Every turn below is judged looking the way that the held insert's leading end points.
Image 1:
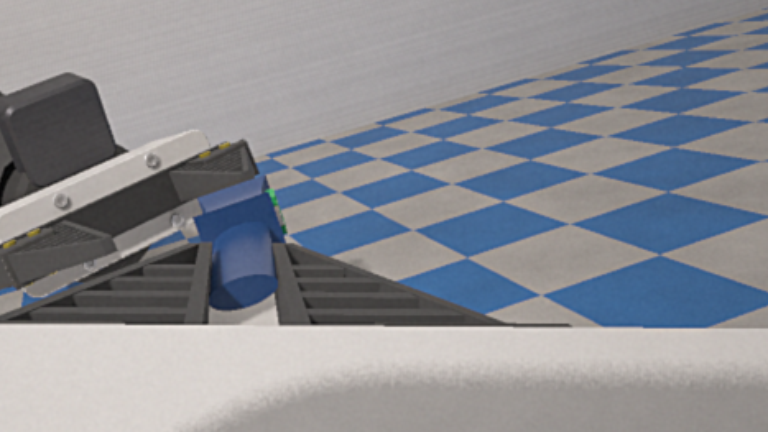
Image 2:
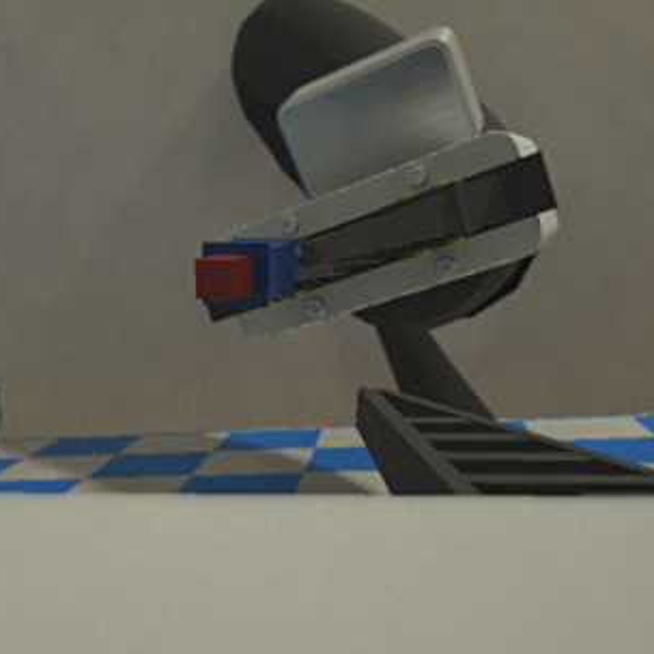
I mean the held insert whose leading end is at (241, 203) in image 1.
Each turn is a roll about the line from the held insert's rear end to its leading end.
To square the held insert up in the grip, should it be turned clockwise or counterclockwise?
Clockwise
